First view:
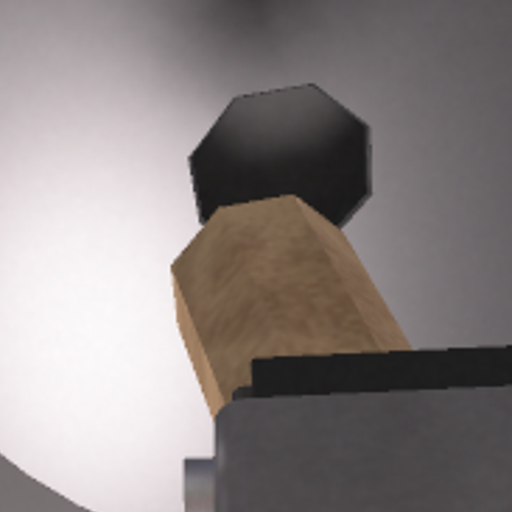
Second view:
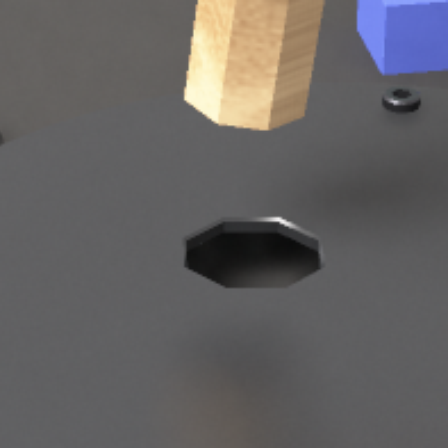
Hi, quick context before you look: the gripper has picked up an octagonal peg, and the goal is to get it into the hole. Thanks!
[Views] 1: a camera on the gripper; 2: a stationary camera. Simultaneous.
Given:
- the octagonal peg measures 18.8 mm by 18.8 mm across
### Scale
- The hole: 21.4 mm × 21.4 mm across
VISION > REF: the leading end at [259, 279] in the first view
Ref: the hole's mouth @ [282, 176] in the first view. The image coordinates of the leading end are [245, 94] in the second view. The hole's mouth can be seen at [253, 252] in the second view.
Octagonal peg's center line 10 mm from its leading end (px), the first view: [285, 335]
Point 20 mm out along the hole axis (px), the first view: [308, 273]
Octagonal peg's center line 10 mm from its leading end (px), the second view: [254, 38]
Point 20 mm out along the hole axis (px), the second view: [256, 139]
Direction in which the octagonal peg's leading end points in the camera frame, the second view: [-0.12, 0.74, 0.67]
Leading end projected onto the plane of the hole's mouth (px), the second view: [242, 231]
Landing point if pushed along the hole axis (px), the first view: [233, 159]
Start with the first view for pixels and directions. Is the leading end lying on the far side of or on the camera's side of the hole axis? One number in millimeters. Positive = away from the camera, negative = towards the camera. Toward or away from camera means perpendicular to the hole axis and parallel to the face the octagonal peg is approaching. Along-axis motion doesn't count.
-4
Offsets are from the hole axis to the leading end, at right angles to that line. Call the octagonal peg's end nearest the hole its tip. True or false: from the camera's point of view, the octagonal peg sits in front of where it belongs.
True
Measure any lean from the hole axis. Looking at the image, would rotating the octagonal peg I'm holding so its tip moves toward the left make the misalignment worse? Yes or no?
Yes
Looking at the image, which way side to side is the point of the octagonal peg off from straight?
Left
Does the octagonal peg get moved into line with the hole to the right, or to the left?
right
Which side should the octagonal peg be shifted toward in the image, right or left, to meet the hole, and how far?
Right, 5 mm
